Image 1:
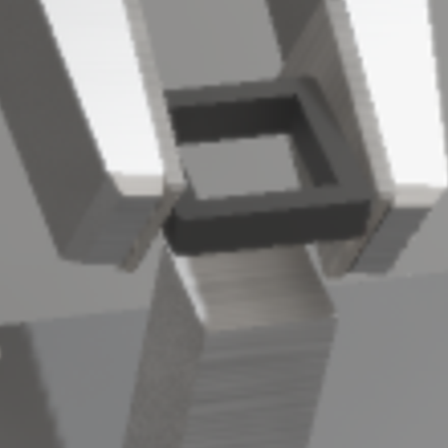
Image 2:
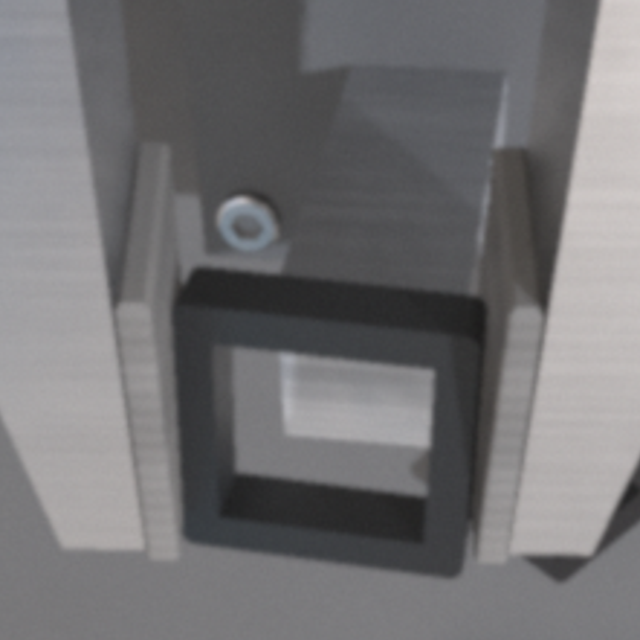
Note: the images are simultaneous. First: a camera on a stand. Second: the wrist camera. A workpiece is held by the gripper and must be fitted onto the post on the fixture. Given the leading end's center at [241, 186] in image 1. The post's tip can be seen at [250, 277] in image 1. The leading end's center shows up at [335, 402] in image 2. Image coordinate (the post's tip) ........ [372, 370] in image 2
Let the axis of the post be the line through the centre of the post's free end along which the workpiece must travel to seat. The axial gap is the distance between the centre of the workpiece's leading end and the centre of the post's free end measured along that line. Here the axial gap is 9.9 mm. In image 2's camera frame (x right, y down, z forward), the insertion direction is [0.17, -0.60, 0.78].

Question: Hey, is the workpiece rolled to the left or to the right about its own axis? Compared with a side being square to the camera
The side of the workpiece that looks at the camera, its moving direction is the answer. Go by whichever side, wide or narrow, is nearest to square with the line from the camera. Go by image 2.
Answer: Left
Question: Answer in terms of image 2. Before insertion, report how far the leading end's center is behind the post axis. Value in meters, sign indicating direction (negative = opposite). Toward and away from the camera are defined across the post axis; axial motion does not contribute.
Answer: -0.0039
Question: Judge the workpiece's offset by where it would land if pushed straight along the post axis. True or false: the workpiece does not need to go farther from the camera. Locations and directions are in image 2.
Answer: False
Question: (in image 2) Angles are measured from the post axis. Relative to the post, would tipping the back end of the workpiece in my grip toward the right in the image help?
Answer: Yes
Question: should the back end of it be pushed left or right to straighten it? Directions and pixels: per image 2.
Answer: right
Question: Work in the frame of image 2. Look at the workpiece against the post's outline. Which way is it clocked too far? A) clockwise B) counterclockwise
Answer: A
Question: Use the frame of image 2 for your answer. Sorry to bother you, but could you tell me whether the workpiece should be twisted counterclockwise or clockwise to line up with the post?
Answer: Counterclockwise
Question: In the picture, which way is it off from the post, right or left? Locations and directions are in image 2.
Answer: left
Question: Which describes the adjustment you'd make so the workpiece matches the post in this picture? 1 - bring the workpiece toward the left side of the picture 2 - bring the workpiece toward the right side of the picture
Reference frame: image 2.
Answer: 2
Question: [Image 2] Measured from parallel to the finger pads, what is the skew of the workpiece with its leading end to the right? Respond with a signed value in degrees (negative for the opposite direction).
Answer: 10
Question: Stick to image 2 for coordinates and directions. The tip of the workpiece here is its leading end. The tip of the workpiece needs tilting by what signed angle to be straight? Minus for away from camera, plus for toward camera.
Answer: +2°
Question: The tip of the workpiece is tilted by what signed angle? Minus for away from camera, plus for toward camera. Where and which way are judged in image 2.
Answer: -2°
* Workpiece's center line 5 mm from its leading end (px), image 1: [247, 150]
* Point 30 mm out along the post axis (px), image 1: [296, 70]
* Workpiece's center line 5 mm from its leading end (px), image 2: [322, 442]
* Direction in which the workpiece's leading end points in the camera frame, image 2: [0.19, -0.56, 0.80]
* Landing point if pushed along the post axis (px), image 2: [355, 326]
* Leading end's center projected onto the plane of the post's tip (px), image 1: [227, 252]
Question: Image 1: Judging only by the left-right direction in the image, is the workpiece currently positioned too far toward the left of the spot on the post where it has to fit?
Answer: Yes
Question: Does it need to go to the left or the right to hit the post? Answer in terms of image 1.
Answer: right
